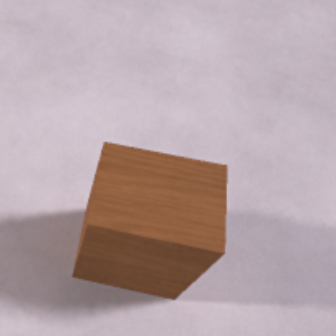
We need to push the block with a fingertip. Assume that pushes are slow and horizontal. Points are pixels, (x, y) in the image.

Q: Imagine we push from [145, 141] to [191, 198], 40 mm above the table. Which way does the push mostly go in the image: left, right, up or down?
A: down

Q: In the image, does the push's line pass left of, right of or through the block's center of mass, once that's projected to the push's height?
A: Right of it

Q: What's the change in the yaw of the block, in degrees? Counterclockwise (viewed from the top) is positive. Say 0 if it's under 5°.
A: -23
